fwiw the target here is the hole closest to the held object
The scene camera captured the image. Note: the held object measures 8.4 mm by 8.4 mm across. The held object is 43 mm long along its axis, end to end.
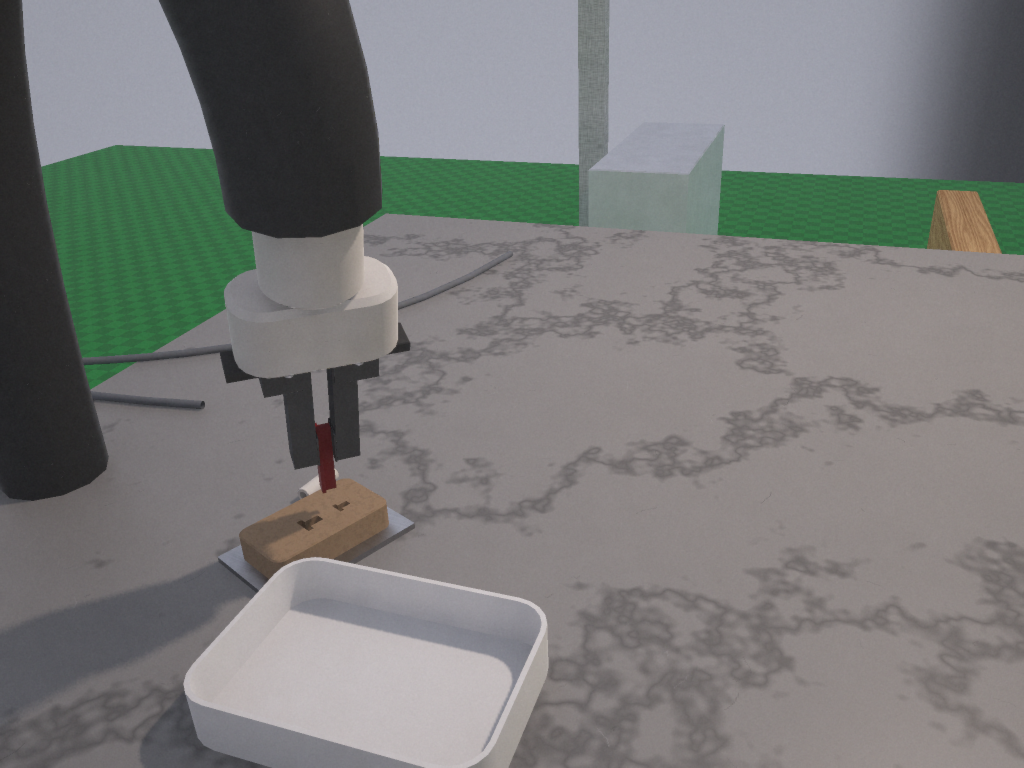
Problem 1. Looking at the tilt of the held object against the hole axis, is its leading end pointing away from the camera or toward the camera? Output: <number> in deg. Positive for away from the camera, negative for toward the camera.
6.7
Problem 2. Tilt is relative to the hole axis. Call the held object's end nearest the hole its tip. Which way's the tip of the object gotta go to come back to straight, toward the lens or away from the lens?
Toward
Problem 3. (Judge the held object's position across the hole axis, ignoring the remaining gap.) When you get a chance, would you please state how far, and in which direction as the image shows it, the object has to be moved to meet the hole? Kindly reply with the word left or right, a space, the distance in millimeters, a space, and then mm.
right 6.1 mm
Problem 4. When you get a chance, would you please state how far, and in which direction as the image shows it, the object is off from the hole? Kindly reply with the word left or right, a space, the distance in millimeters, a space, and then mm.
left 6.1 mm
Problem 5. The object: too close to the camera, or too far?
Too close
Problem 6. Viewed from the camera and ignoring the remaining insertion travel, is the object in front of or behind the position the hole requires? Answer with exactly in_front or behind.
in_front
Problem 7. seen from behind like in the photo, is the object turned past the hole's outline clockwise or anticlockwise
clockwise
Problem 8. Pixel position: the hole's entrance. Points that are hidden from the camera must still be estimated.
(342, 505)
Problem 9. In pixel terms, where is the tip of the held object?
(328, 487)
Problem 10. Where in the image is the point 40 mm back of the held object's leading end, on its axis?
(322, 430)
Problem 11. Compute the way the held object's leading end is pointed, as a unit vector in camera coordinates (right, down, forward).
[-0.03, 0.84, 0.54]
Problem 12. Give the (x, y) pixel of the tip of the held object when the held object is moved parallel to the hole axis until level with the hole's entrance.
(332, 509)
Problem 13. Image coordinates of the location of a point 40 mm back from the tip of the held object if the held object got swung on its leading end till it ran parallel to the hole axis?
(318, 426)
